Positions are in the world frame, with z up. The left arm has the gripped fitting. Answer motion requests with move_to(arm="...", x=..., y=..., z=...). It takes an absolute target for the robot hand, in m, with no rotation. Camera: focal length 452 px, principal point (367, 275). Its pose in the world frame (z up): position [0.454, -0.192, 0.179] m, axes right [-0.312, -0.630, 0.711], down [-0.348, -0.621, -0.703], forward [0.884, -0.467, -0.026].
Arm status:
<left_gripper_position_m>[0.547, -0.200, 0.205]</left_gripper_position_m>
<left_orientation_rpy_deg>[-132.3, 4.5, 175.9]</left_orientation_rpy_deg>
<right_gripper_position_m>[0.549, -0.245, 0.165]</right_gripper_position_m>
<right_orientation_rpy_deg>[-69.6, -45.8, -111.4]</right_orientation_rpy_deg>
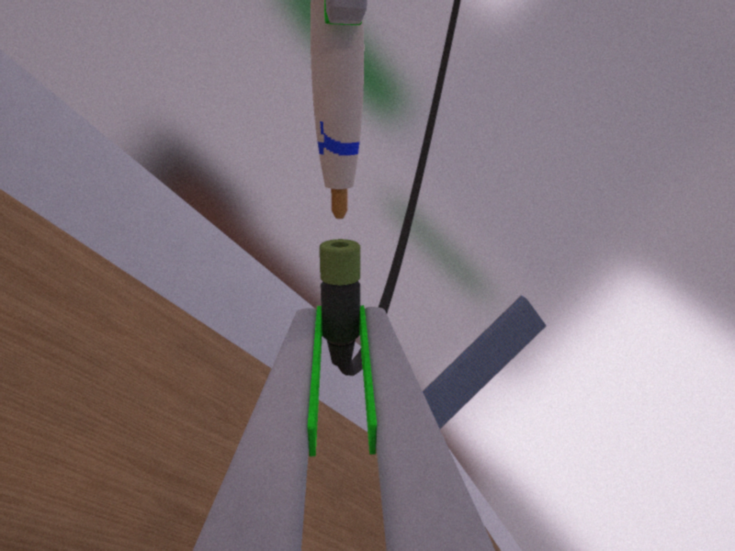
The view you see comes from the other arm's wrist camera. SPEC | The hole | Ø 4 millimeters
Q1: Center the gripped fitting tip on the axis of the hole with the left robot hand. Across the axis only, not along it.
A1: move_to(arm="left", x=0.547, y=-0.200, z=0.205)
